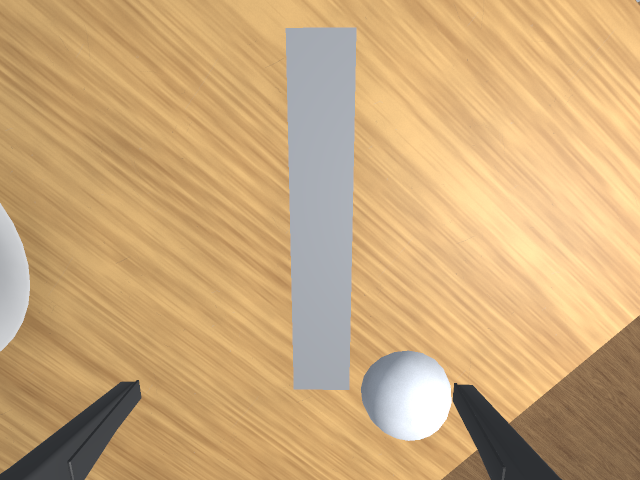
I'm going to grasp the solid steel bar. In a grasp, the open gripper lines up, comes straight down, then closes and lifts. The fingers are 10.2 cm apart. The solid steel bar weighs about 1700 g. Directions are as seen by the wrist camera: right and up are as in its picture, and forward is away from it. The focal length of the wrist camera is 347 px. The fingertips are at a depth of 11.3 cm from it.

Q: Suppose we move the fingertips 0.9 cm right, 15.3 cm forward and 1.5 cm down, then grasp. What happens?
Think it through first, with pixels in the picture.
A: Open fingertips: (255, 323) and (388, 323)
Their height above the table: 1.1 cm
Way in: clear.
The fingers overlap it by 0.9 cm from their tips.
Width at the pads: 4.2 cm
Once gripped, the pads press on it head-on.
Weight: about 1700 g
Center of mass: (321, 227), 7.5 cm horizontally from the middle of where it's gripped
That's more twist than the pads can resist.
Answer: It swings in the fingers, since they grip too far from its center of mass.

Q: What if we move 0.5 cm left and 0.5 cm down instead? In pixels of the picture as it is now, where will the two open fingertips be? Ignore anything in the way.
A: (125, 403) and (437, 406)

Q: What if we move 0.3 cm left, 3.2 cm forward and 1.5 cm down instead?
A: (172, 392) and (415, 394)
